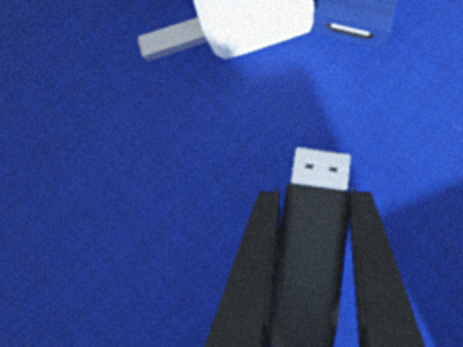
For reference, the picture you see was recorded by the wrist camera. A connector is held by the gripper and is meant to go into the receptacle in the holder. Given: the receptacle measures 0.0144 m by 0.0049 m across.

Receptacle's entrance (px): [349, 31]
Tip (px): [323, 152]
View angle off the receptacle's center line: 65 degrees
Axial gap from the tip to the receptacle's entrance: 36.1 mm
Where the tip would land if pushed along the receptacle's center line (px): [353, 31]
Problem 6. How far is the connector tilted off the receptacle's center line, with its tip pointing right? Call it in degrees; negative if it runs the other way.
-7
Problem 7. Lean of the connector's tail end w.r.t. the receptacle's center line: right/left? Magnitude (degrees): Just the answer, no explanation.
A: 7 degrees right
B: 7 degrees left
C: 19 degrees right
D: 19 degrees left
A
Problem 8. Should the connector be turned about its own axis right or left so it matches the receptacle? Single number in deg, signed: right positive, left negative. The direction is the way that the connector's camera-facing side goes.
0
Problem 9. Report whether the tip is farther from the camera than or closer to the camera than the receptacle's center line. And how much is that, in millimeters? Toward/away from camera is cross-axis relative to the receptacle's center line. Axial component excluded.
Closer, 0.7 mm
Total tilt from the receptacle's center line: 8 degrees
